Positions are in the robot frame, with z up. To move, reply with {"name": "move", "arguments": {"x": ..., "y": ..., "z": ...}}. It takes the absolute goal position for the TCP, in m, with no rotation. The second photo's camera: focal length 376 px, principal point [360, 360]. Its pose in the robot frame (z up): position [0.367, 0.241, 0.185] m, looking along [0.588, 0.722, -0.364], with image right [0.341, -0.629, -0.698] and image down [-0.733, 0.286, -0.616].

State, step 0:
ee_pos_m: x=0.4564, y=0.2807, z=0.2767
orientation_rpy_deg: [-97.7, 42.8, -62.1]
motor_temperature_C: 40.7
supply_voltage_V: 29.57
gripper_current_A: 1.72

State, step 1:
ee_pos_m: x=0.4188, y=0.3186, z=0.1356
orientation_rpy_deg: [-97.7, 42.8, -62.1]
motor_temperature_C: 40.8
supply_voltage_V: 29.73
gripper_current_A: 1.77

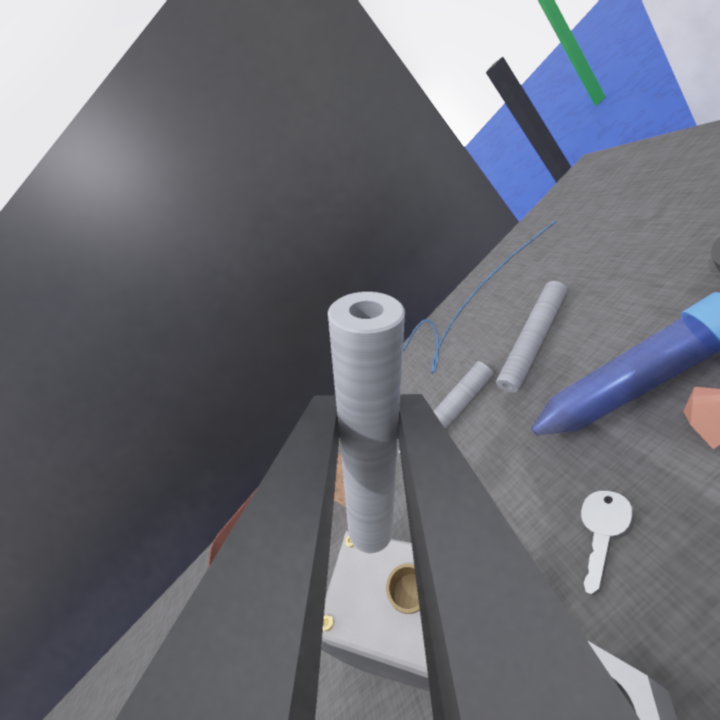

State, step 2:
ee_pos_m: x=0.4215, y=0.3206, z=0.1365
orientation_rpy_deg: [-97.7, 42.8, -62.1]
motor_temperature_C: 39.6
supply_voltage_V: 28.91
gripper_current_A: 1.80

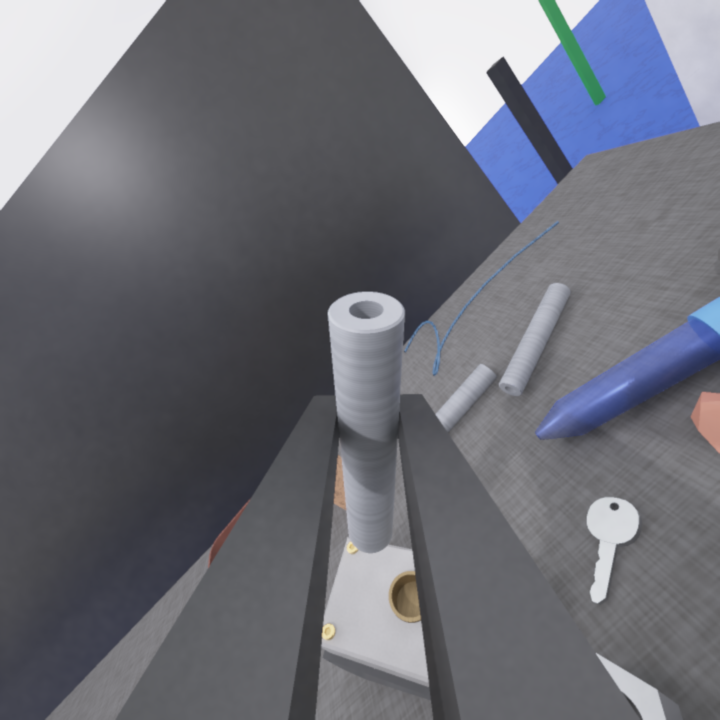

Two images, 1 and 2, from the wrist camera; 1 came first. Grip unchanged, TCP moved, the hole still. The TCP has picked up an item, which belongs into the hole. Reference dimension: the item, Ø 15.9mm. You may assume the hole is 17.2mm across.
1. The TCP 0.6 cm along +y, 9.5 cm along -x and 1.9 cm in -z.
{"name": "move", "arguments": {"x": 0.3265, "y": 0.3266, "z": 0.1175}}
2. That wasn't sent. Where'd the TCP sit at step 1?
x=0.4188, y=0.3186, z=0.1356
